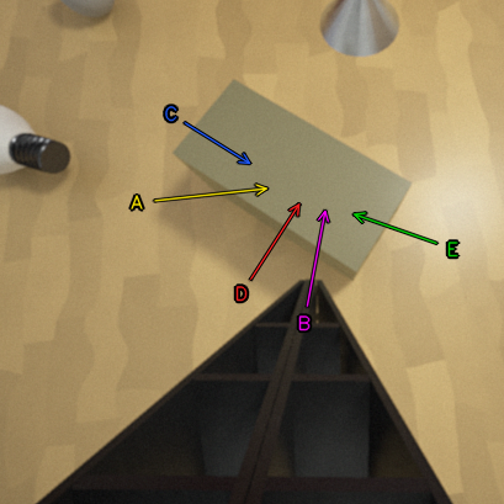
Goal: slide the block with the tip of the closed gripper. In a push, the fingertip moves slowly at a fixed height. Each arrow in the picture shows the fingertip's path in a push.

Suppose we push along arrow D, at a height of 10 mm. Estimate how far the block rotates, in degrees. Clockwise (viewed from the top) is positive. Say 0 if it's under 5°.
0

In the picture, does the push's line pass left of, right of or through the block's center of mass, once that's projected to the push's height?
Through it

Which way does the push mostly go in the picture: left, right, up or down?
up

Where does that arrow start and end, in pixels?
From (250, 279) to (298, 204)
